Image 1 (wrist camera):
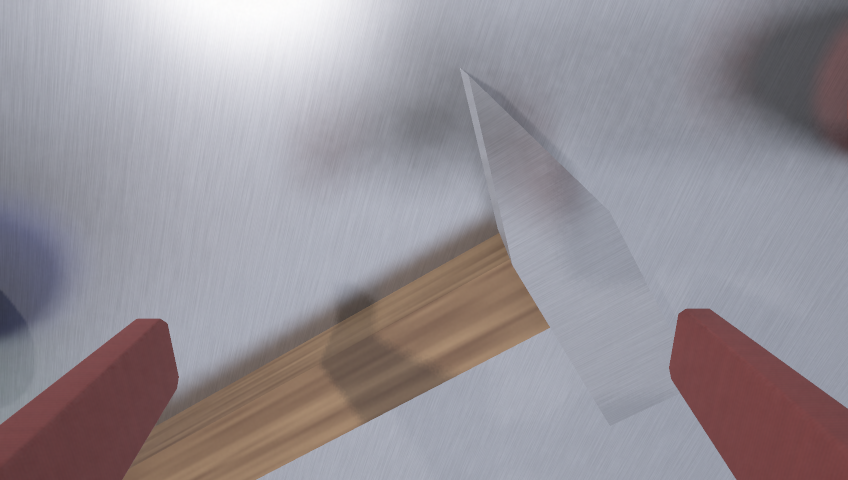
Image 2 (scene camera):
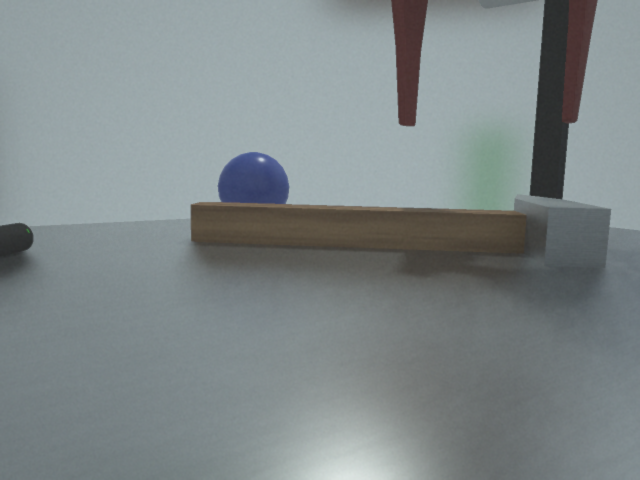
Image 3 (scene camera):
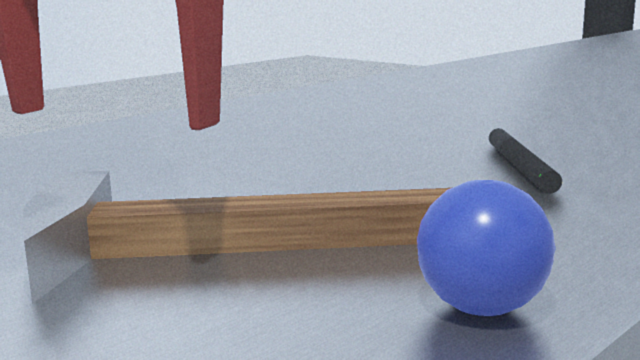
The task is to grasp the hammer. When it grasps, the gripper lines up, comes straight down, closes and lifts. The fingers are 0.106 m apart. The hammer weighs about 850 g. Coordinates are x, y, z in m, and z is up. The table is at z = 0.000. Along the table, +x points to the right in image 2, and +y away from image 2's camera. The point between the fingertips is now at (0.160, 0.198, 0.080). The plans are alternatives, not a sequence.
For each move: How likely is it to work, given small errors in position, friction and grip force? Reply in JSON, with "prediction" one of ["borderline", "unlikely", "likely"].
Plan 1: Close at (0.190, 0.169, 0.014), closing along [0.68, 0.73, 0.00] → {"prediction": "borderline"}
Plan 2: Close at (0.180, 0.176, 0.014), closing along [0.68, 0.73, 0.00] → {"prediction": "unlikely"}
